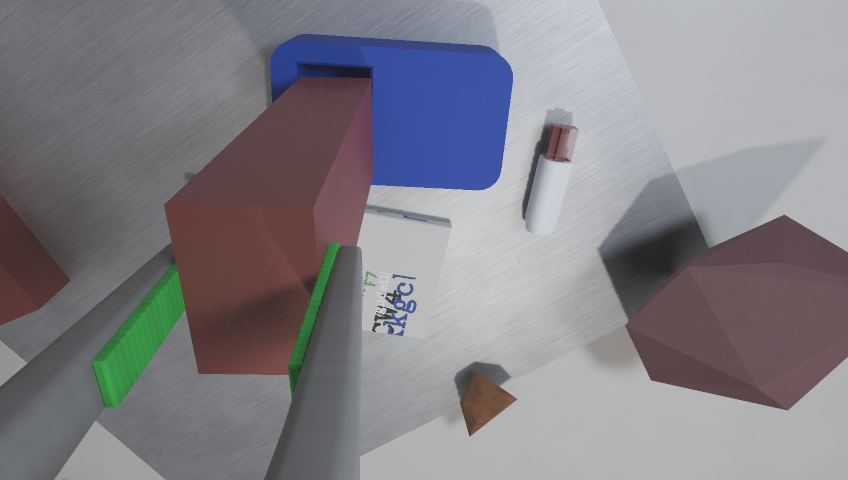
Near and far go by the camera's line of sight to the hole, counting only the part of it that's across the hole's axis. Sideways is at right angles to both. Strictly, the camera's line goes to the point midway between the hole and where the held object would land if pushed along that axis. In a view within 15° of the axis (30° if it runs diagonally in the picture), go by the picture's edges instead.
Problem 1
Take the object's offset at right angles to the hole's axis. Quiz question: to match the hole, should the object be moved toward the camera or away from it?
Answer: Toward it
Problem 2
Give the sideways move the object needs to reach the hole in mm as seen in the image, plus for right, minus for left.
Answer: -3.2 mm
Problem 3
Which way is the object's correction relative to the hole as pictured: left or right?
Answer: Left
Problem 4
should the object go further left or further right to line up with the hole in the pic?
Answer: further left
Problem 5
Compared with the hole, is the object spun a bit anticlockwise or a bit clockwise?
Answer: anticlockwise
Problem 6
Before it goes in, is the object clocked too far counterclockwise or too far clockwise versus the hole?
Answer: counterclockwise
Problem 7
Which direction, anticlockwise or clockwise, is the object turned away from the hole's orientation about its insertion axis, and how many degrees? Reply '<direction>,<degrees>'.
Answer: anticlockwise,3
